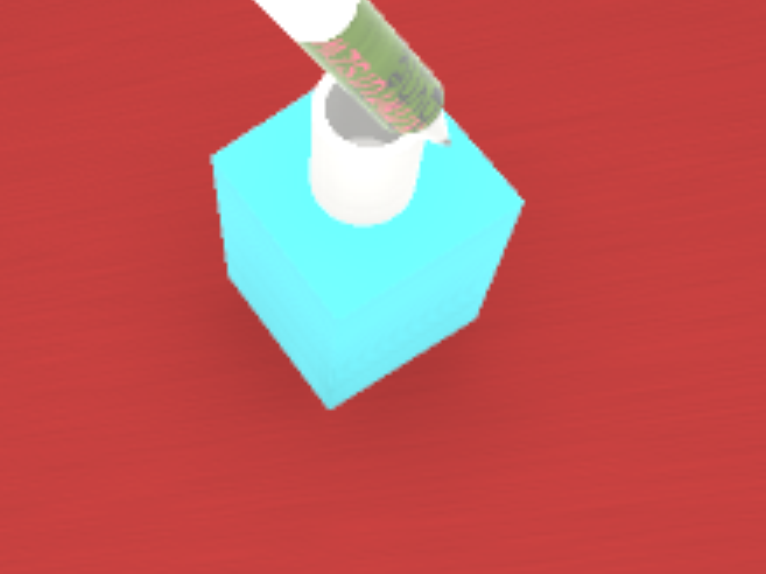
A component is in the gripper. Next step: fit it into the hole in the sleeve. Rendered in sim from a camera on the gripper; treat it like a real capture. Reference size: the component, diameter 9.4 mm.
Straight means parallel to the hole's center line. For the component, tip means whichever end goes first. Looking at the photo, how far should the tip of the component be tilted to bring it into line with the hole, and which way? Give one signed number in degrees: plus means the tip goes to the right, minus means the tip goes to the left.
-19°
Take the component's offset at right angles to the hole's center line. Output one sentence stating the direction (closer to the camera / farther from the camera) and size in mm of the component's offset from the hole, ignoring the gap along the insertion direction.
The component is 8.0 mm closer to the camera.
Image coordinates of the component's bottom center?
(447, 143)
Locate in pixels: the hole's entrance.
(370, 107)
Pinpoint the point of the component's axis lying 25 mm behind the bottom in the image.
(393, 86)
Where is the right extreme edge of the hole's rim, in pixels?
(416, 113)
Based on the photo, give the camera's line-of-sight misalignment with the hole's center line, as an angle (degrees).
21
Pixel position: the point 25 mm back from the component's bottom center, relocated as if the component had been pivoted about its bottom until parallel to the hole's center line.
(463, 78)
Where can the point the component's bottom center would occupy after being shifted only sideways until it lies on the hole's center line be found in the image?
(373, 82)
